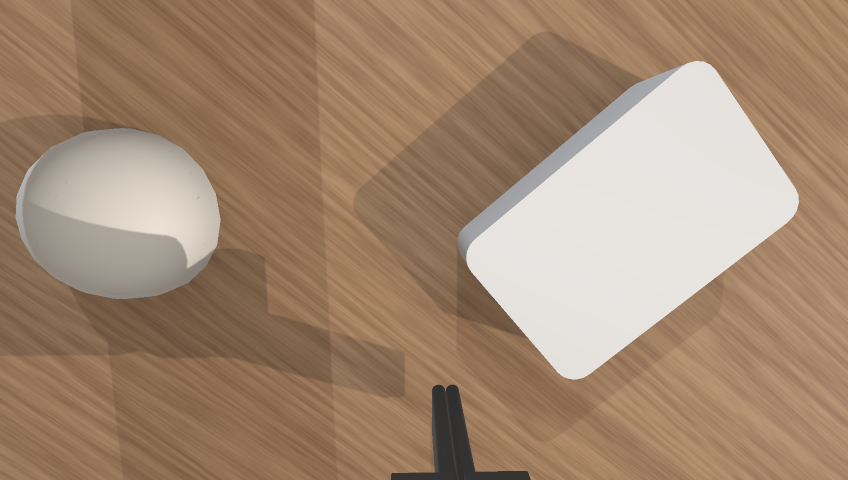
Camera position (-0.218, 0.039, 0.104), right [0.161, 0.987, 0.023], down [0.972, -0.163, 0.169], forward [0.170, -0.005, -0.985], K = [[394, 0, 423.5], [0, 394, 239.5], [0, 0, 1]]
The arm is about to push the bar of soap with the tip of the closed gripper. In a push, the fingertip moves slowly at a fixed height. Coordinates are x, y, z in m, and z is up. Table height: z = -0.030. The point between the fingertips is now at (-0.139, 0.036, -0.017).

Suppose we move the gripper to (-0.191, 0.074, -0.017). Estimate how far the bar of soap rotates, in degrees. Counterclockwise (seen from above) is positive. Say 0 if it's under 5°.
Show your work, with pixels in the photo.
The push goes from (445, 409) to (538, 240).
In the photo, it goes mostly up.
The center of mass is at (610, 225).
The push's line passes left of the center of mass.
Pushing up, left of the center of mass, turns it clockwise.
Answer: -18

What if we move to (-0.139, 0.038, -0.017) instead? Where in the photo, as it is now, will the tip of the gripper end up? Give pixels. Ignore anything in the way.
(449, 408)

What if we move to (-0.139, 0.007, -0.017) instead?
(360, 423)
